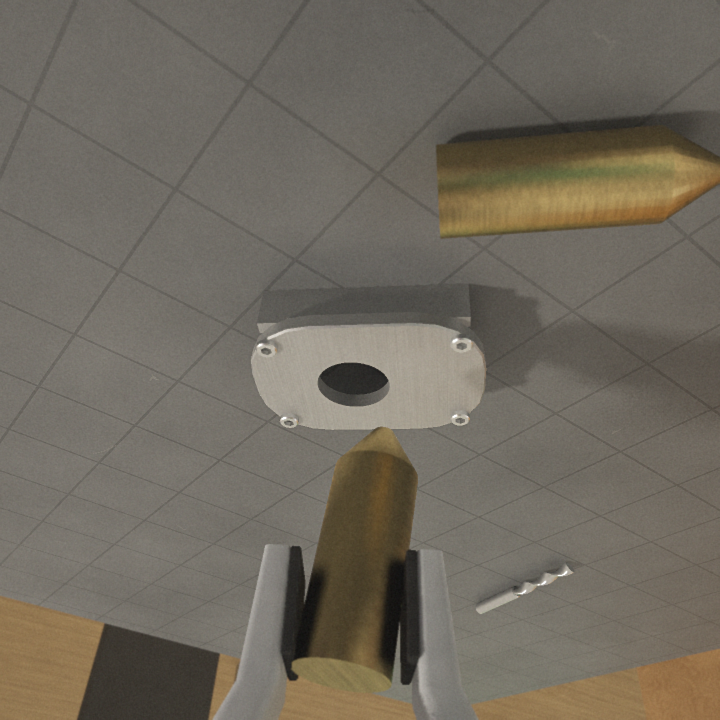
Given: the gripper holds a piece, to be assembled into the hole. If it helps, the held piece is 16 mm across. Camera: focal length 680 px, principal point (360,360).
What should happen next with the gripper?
Tilt the piece's rear end 6.7 degrees right, pivoting on its leading end. Shift the piece 7 mm left and 8 mm away from the camera. Then slide it straight in.
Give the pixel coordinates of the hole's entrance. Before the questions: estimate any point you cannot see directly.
(353,385)
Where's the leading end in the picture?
(383,432)
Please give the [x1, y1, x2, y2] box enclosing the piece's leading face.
[373, 426, 393, 438]
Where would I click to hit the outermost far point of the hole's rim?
(353,406)
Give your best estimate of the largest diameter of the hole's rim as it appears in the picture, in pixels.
72 px
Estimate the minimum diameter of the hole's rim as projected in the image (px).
44 px
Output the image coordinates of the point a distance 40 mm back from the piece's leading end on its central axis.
(348,634)
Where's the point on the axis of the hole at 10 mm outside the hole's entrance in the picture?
(350,421)
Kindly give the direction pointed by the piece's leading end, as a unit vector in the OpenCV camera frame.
[0.17, -0.75, 0.64]
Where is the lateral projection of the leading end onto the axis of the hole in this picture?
(348,452)
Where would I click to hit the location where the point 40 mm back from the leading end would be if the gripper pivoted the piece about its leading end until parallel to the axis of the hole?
(376,638)
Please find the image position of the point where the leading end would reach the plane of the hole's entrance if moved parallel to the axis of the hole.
(386,363)
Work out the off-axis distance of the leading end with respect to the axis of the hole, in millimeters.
11 mm
